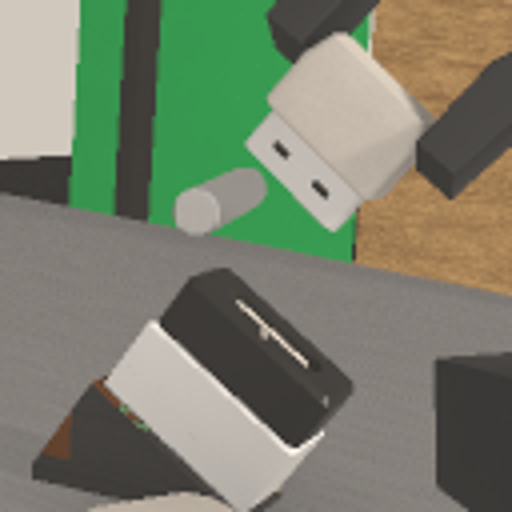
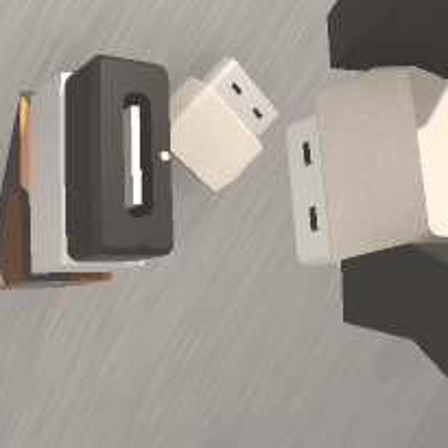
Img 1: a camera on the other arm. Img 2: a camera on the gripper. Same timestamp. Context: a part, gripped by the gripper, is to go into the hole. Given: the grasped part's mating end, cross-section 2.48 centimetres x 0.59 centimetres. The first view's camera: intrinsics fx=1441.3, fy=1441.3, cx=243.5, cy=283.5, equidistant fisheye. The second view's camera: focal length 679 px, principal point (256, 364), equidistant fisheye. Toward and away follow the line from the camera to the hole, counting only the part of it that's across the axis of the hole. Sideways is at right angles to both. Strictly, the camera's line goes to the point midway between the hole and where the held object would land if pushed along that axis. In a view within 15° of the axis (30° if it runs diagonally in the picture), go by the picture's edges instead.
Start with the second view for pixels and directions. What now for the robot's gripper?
Swing the part's tail end 4° toward the bottom of the picture, pivoting on its leading end. Shift the part 16.4 mm toward the top of the picture and 9.0 mm to the near side. Then guide it straight in.

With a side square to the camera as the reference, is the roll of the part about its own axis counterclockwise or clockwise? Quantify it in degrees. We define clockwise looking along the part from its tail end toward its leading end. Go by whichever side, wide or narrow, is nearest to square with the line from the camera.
19° clockwise
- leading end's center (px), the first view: (290, 186)
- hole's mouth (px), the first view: (274, 330)
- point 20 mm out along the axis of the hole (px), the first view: (331, 258)
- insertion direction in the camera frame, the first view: [-0.56, 0.74, 0.37]
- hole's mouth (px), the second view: (138, 153)
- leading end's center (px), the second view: (303, 194)
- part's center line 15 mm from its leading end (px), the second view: (369, 172)
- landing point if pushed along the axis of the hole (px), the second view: (199, 219)
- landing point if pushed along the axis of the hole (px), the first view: (203, 301)

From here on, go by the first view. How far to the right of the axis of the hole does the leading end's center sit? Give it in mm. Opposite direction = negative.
-15.0

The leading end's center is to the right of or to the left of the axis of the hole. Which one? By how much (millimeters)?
15.0 mm left
